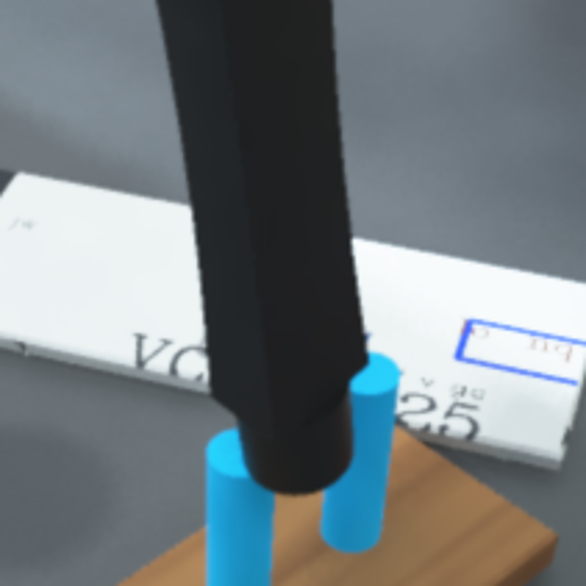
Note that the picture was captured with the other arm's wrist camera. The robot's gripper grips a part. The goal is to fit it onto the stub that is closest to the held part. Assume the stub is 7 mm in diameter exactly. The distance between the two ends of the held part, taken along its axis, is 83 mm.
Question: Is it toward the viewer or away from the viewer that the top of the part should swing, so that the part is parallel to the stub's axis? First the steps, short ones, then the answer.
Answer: If it were straight, the part would be seen about 48° from end-on
It's seen about 36° from end-on
Its top leans 48 - 36 = 12° toward the viewer, so its leading end points away from the viewer
Answer: Away
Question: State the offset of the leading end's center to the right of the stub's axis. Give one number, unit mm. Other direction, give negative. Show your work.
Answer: Leading end at (298, 451), stub at (241, 452)
Gap along the axis ≈ 1.5 mm
Pushed straight on, it lands at (297, 463)
Its miss has a component of 56.0 px to the right
Scale that way ≈ 10.12 px/mm
Offset = 56.0 / 10.12 = 5.5 mm
Answer: 5.5
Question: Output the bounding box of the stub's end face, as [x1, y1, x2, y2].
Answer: [206, 429, 276, 476]
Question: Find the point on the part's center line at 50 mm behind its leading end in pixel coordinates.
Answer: (248, 23)
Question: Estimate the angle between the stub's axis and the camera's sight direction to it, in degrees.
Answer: 47 degrees
